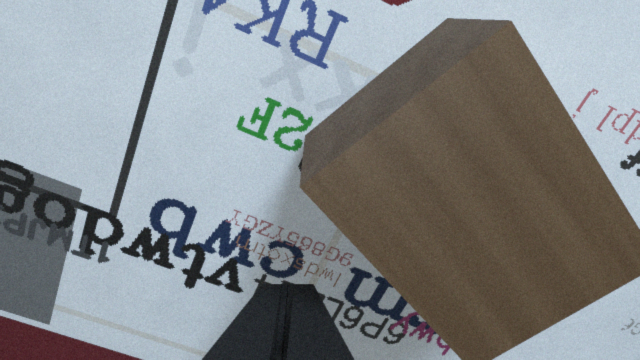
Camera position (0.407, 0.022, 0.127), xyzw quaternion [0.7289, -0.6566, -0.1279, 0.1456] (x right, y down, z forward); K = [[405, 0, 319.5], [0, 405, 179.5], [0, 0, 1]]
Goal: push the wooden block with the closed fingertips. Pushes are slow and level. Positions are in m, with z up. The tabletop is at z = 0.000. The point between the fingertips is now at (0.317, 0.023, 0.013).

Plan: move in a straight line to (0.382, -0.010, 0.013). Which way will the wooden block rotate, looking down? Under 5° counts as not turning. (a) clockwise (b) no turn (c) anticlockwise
a

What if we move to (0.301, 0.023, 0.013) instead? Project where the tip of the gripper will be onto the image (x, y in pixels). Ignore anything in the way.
(285, 331)

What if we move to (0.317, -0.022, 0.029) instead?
(428, 339)

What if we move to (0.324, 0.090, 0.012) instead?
(89, 259)
